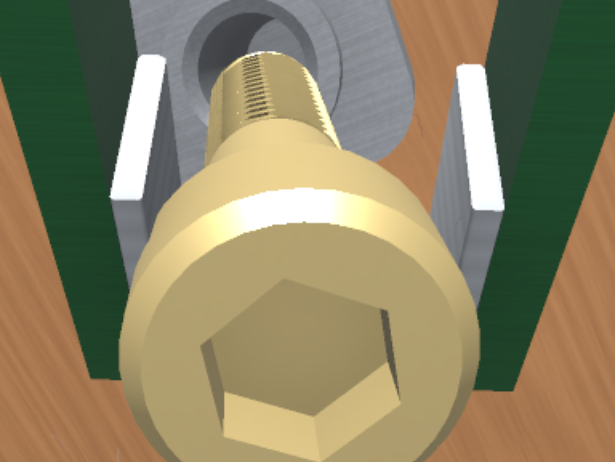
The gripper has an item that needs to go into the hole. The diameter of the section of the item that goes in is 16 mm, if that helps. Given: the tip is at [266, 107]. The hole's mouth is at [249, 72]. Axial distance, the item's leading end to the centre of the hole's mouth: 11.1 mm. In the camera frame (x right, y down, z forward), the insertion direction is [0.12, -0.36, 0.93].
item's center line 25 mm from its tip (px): [273, 156]
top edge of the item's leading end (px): [265, 54]
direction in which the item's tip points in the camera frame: [-0.06, -0.49, 0.87]
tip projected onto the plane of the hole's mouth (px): [277, 102]
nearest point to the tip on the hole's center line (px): [236, 75]

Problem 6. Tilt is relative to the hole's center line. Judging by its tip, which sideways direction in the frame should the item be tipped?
Right

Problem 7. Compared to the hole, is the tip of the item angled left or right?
Left.

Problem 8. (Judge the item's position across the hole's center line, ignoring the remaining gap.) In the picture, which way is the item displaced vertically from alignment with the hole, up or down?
Down

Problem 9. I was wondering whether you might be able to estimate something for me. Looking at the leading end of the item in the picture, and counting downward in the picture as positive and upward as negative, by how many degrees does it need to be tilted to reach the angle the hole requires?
+8.4°

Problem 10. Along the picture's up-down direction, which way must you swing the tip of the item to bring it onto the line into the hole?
Downward
